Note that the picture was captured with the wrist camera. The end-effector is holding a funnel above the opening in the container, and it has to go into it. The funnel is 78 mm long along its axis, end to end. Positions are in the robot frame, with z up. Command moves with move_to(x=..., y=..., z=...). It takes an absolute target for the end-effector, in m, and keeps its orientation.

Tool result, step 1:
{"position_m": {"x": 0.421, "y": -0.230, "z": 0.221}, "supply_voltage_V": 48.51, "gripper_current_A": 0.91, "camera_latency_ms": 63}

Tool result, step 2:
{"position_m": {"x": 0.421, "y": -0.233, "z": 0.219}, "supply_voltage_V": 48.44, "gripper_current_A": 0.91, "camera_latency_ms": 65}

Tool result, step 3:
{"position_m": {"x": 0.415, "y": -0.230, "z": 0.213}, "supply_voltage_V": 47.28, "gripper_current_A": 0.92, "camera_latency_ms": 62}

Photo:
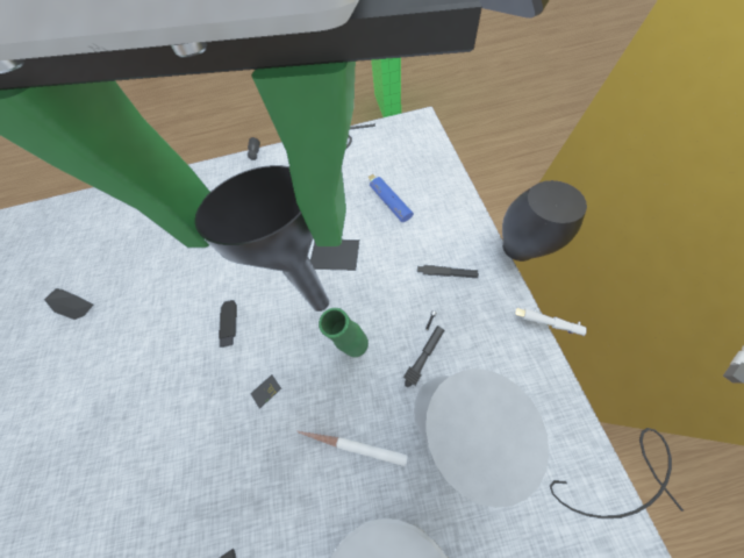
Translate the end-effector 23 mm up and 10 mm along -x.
move_to(x=0.405, y=-0.230, z=0.236)
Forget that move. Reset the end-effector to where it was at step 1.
move_to(x=0.421, y=-0.230, z=0.221)
